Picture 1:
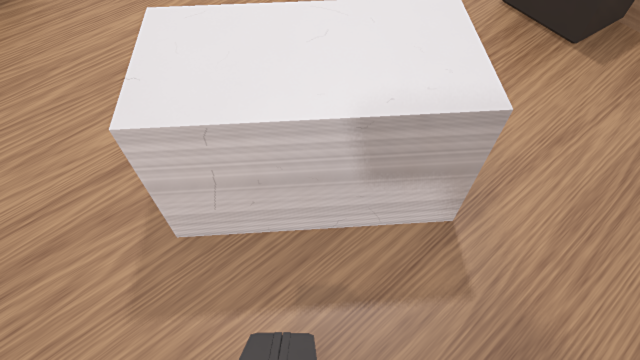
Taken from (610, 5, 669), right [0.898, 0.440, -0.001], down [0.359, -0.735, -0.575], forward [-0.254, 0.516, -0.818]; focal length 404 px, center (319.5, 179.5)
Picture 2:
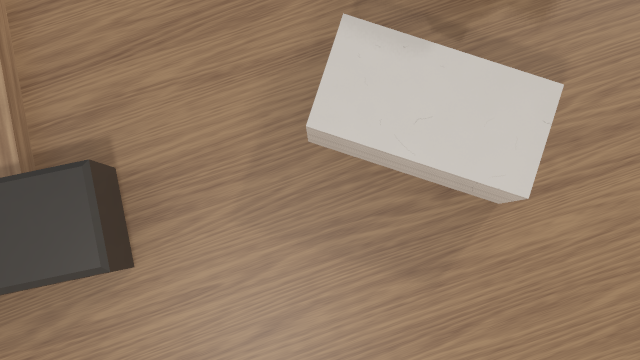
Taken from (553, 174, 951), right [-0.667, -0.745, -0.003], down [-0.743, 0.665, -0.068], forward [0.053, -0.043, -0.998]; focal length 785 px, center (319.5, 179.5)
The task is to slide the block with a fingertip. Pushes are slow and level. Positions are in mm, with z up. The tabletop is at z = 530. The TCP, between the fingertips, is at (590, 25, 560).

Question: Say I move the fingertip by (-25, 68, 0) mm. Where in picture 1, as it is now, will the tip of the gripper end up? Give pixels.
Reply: (314, 132)

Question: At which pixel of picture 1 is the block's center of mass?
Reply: (311, 122)

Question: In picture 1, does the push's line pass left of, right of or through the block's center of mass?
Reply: Through it

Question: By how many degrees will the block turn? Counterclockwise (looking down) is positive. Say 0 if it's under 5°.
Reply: 0

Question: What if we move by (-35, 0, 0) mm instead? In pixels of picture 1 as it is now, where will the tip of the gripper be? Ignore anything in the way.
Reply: (175, 284)
